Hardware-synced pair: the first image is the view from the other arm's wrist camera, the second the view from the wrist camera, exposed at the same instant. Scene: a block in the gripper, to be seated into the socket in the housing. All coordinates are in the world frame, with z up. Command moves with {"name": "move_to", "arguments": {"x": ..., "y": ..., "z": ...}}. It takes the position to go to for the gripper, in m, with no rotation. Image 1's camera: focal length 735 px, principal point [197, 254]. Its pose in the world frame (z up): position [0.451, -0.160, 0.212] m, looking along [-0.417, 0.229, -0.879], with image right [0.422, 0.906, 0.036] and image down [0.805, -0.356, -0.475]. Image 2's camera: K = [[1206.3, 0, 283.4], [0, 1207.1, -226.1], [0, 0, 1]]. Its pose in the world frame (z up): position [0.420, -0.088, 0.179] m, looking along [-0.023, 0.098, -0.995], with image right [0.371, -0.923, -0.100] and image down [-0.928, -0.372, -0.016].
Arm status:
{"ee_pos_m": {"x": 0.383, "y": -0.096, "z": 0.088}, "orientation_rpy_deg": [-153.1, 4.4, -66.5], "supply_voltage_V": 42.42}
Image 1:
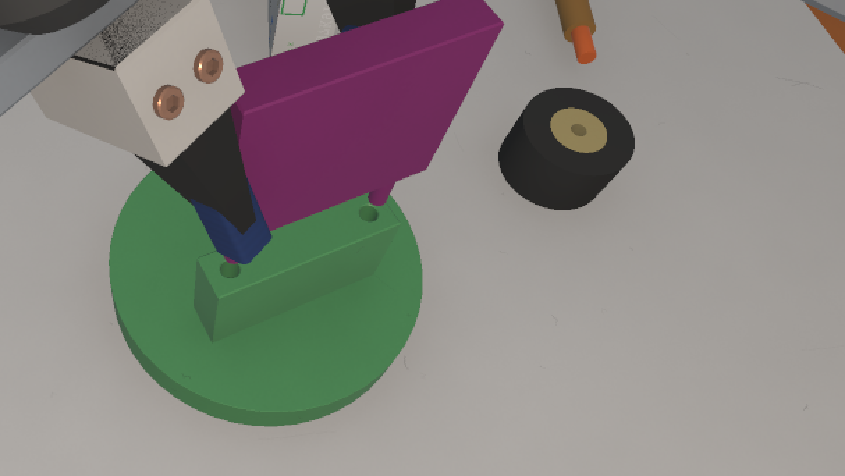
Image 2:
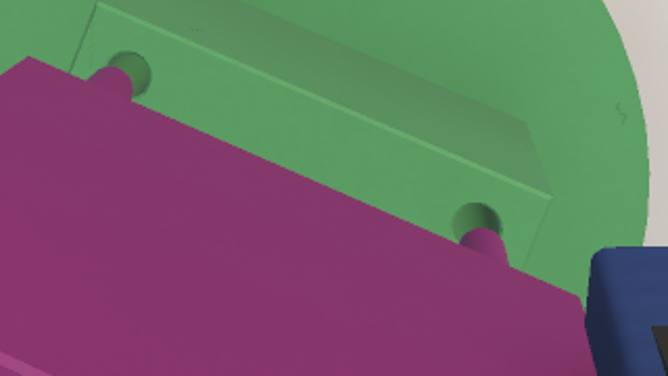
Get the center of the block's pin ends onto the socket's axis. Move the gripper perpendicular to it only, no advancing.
{"name": "move_to", "arguments": {"x": 0.383, "y": -0.096, "z": 0.088}}
